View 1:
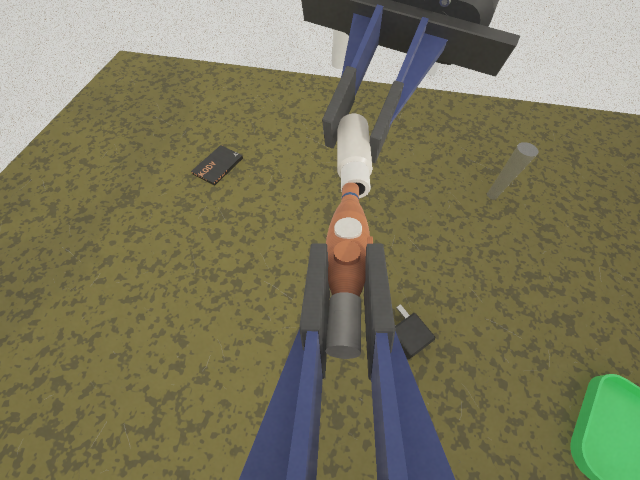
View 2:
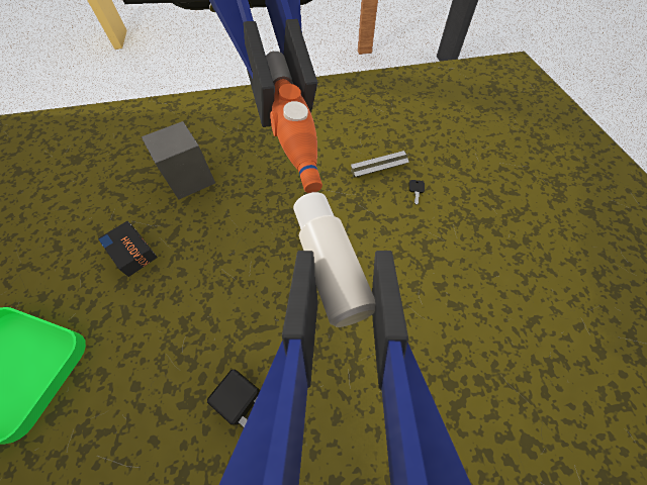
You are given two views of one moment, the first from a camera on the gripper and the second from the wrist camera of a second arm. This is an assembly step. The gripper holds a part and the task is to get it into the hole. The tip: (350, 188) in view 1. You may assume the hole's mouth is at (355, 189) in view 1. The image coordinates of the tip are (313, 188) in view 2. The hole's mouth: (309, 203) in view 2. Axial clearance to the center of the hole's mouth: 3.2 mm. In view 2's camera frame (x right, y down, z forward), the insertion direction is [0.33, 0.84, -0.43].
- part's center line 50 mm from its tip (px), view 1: (345, 298)
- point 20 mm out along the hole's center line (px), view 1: (357, 227)
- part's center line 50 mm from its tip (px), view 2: (282, 87)
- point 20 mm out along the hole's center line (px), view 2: (293, 162)
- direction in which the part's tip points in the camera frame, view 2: [0.27, 0.89, -0.36]
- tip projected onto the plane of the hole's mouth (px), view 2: (316, 195)
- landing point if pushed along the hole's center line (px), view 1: (350, 182)
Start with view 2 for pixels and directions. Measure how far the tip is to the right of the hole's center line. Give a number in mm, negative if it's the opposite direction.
3.2
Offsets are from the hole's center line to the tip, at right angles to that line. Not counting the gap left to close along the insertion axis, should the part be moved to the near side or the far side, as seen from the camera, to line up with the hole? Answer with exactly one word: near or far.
far
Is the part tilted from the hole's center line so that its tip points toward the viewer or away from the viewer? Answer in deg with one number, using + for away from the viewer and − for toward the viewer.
4
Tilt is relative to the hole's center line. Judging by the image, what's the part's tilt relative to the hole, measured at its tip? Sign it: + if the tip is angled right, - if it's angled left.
-5°
